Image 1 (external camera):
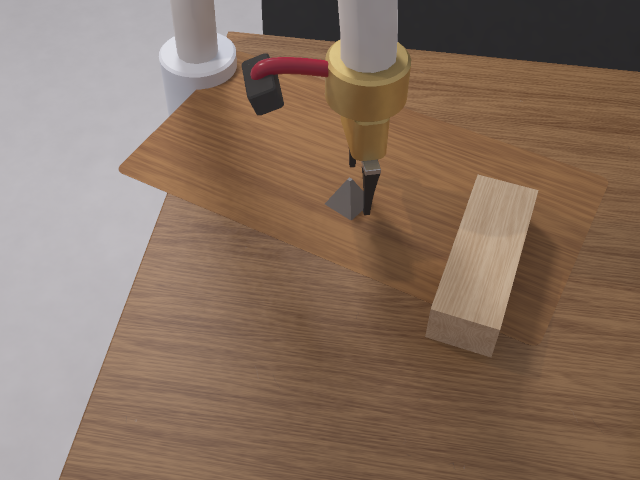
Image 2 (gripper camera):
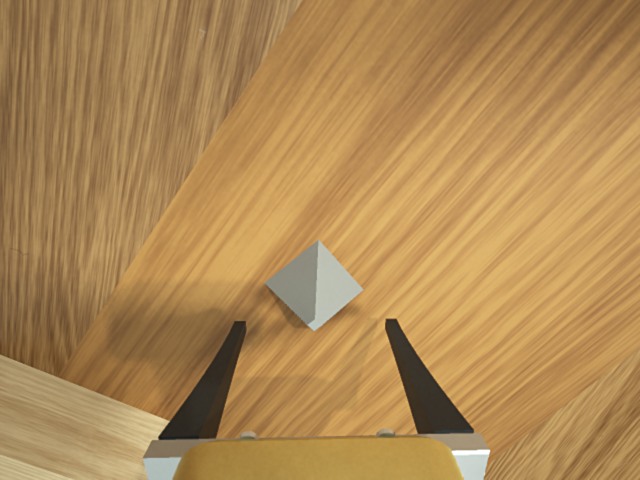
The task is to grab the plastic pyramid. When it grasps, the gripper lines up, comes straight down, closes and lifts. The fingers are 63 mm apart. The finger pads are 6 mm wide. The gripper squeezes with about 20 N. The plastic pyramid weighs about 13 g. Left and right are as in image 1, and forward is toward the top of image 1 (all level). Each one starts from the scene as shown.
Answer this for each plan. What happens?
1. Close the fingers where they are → It slips out as the fingers close.
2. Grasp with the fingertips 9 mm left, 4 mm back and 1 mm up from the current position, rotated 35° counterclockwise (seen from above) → It's held firmly, and lifts cleanly.
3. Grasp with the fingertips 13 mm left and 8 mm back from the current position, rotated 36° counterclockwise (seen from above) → It's held firmly, and lifts cleanly.
